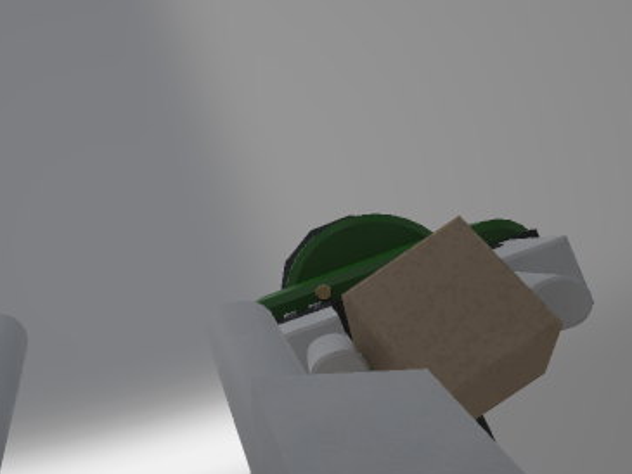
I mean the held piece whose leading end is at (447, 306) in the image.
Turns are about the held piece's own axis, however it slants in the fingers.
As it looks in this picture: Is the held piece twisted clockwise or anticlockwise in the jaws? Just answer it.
anticlockwise

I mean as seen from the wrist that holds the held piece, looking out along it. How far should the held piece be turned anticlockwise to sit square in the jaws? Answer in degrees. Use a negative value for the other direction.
+16

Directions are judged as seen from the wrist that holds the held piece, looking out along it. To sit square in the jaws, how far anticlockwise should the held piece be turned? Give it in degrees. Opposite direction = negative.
+16
